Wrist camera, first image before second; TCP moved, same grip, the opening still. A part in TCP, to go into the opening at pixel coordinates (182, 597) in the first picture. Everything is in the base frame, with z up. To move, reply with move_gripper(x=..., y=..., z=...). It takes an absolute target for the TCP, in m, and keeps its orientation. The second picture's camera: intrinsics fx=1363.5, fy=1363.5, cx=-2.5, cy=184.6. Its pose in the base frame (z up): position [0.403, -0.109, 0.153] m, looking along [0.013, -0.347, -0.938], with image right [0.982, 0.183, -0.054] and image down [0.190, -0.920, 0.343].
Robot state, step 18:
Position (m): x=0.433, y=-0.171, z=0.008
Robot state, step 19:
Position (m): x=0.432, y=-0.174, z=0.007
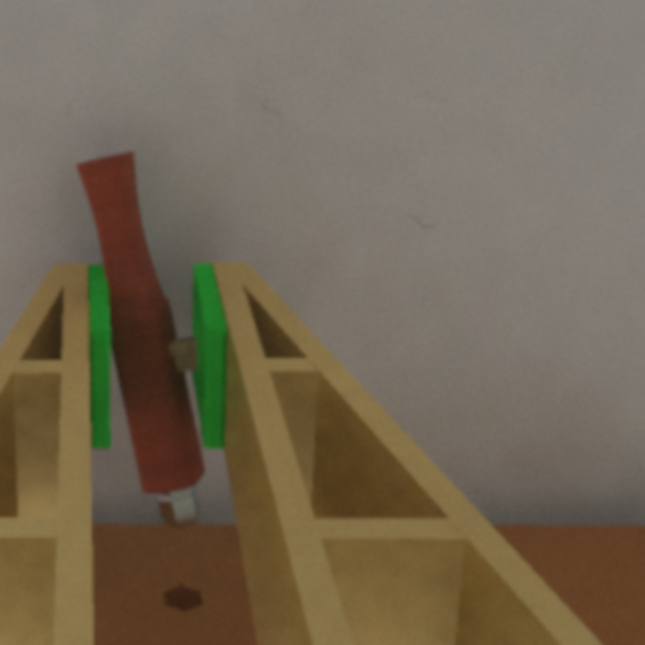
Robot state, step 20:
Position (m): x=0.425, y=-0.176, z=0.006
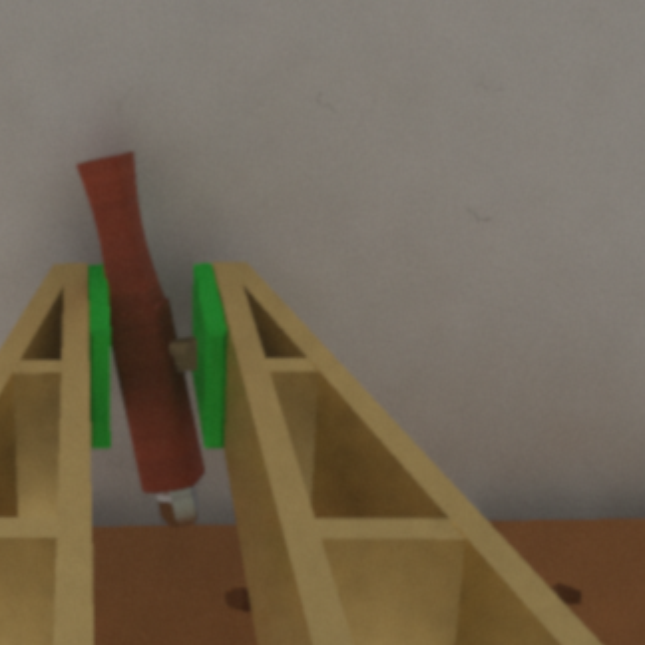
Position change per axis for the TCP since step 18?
x=-0.008, y=-0.005, z=-0.002
